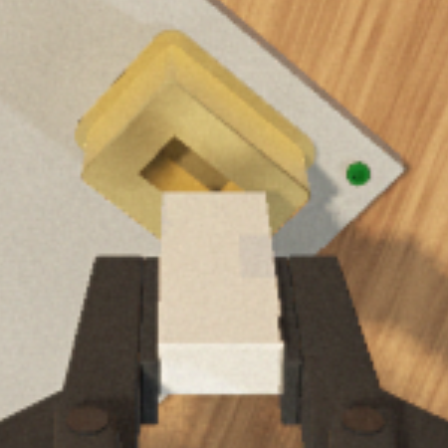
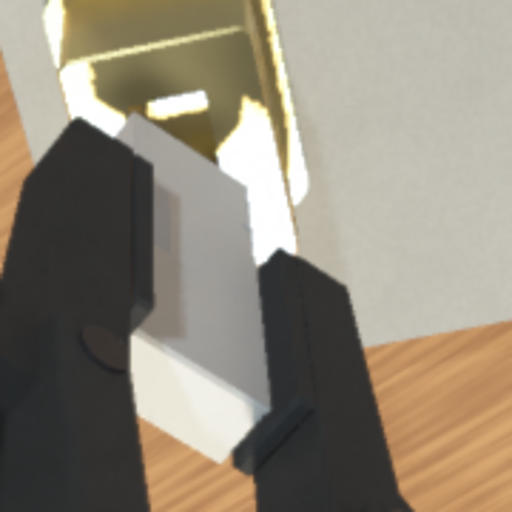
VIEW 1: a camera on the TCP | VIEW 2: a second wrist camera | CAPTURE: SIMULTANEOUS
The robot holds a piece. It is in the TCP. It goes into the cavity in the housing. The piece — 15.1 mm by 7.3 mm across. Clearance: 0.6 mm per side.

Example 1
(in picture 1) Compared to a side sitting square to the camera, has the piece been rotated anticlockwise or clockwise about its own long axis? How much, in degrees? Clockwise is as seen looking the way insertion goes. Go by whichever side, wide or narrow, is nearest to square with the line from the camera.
3 deg clockwise
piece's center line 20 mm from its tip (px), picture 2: (173, 269)

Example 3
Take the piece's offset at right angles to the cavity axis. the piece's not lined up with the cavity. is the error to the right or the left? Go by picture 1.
to the right

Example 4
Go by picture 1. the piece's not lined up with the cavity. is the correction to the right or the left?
to the left
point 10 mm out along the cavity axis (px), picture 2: (183, 208)
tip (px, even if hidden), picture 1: (213, 213)
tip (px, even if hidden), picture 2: (170, 171)

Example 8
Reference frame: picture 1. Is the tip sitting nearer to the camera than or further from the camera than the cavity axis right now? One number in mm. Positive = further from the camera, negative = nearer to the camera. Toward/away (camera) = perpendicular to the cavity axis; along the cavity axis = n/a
1

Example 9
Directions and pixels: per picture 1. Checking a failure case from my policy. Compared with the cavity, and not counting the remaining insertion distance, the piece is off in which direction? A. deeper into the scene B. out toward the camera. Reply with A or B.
A
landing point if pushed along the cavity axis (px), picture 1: (212, 194)
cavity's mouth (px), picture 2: (181, 164)
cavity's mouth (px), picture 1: (196, 186)
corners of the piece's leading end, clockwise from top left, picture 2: (134, 114), (241, 184), (206, 226), (99, 158)
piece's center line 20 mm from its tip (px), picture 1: (216, 281)
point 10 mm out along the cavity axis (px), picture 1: (196, 216)
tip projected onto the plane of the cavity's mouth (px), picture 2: (170, 144)

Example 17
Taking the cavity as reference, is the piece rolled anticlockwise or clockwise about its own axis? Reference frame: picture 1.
anticlockwise

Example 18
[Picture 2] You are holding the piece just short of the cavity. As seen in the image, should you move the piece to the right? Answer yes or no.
Yes

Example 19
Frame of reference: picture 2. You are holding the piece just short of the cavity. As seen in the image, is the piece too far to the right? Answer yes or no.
No
